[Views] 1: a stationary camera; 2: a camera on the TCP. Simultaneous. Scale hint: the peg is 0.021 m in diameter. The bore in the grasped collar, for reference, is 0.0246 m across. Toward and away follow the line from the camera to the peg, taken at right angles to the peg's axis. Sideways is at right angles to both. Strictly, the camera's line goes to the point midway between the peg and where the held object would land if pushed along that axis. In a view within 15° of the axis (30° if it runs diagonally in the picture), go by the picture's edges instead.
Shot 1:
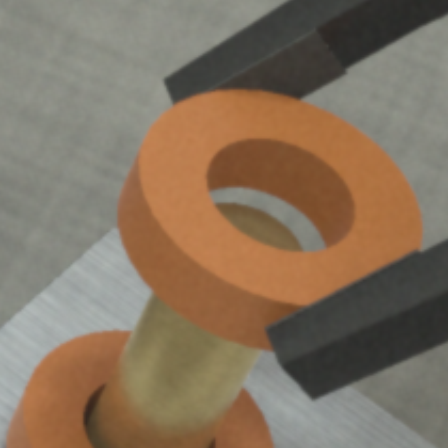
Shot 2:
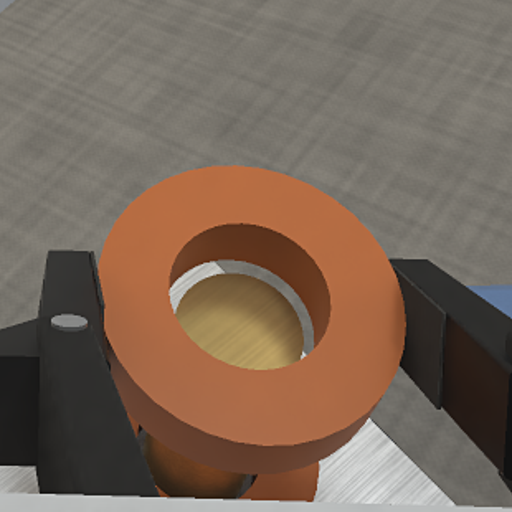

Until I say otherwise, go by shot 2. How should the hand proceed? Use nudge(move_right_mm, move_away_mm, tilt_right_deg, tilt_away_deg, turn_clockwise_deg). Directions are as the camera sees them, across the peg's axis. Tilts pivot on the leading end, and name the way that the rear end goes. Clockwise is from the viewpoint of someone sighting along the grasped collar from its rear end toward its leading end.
nudge(0.4, 1.0, 0, 0, 0)
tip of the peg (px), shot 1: (244, 250)
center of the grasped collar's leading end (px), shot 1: (255, 243)
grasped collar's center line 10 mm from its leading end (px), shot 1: (276, 202)
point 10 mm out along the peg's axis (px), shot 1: (265, 210)
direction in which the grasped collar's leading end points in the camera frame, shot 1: [-0.14, 0.62, 0.77]
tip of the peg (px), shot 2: (238, 330)
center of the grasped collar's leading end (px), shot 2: (236, 327)
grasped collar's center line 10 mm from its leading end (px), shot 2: (247, 299)
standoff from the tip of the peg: 2.6 mm
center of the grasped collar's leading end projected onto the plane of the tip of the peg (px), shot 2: (234, 335)
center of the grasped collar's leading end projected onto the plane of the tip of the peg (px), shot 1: (249, 253)
